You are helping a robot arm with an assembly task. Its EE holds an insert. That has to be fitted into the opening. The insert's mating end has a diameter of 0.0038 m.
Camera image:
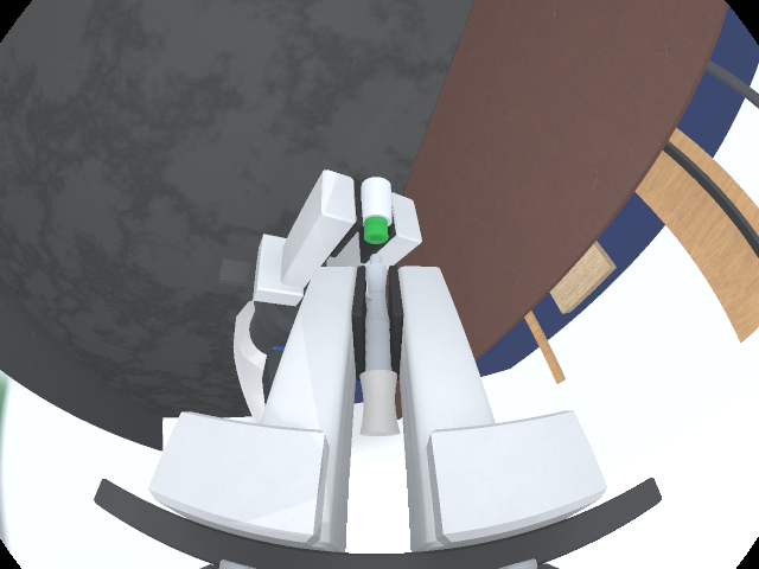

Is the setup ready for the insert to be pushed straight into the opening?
Not yet. Tilt the insert's back end 18° away from the camera, pivoting on its leading end. Shift the insert 1 mm away from the camera. Then slide it straight in.

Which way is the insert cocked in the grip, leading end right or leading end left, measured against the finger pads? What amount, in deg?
Left, 1°

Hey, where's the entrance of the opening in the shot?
[376, 239]

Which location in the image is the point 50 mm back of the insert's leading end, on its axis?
[379, 410]

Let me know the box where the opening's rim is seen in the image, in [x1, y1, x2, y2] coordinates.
[369, 236, 382, 241]

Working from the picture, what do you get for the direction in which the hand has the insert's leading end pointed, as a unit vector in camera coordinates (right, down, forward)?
[-0.02, -0.81, 0.58]

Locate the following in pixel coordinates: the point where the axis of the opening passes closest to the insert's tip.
[375, 258]

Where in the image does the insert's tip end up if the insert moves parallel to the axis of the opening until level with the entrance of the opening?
[375, 237]

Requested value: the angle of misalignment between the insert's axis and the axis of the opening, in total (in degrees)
18°
